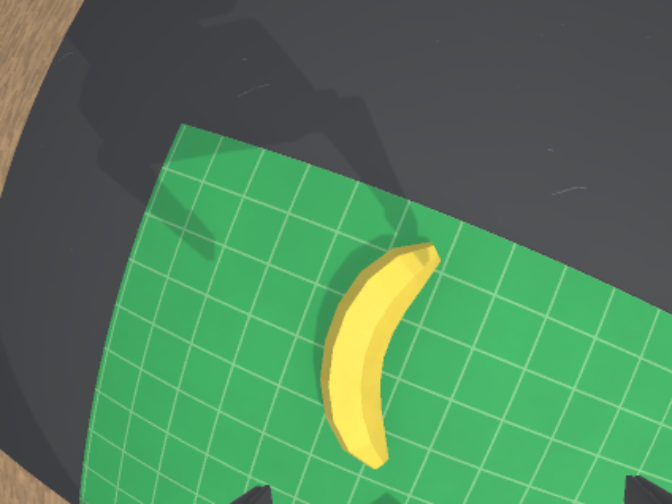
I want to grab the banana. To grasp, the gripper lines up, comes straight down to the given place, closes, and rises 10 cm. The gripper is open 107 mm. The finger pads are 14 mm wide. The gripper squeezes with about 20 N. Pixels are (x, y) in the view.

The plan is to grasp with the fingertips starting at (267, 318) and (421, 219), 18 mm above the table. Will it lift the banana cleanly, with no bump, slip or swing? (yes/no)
no
